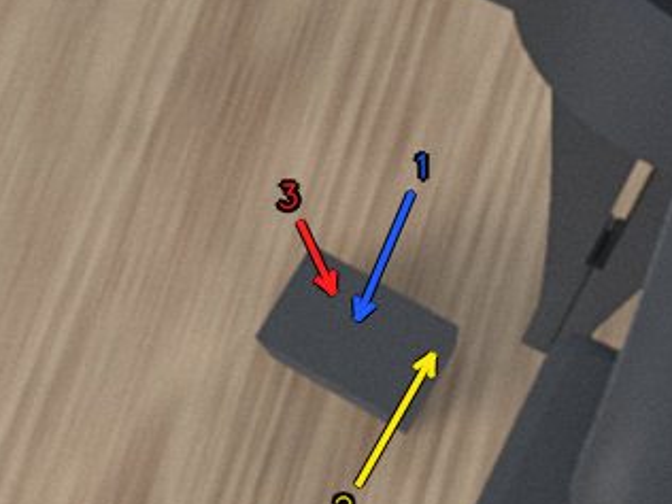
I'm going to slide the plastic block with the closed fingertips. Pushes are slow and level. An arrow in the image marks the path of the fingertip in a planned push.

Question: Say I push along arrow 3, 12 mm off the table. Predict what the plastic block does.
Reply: It slides along with almost no turn.

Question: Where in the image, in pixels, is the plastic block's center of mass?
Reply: [360, 343]

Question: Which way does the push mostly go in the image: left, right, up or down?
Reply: down

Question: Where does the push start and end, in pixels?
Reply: From [300, 223] to [332, 291]
